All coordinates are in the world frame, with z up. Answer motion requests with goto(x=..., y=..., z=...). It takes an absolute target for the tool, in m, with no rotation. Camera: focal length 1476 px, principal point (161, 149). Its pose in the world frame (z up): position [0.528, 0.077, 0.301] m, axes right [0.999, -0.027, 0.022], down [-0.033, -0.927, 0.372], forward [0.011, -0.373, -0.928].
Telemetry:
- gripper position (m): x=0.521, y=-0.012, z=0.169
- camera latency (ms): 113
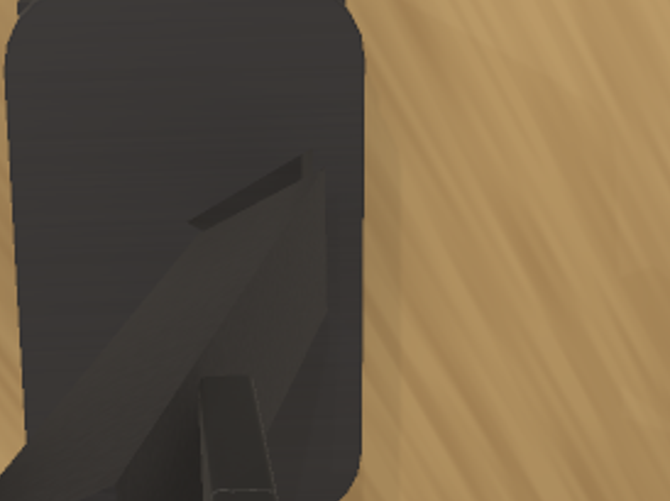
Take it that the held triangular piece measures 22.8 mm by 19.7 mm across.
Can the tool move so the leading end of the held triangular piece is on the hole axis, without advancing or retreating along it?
goto(x=0.520, y=-0.013, z=0.169)
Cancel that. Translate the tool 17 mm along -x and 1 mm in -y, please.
goto(x=0.504, y=-0.013, z=0.169)
